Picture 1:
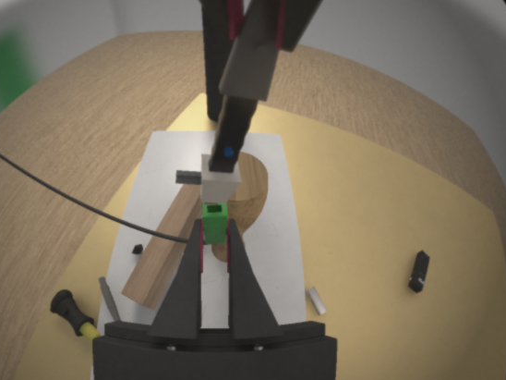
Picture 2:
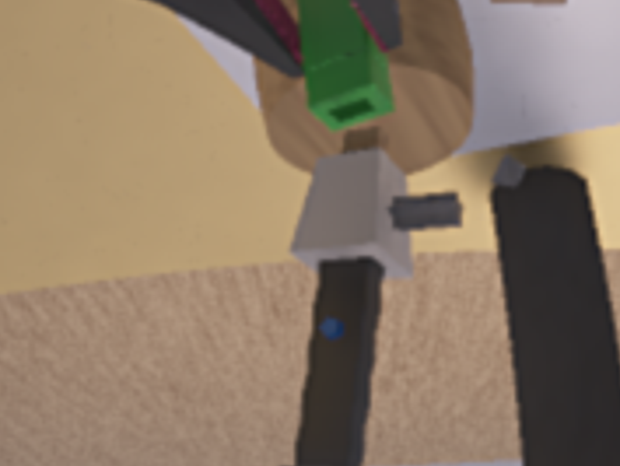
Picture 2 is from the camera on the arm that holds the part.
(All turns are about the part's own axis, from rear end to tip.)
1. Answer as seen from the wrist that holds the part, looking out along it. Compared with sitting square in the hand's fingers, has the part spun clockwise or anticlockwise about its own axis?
anticlockwise
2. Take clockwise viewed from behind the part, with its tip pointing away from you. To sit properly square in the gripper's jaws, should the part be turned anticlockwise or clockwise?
clockwise
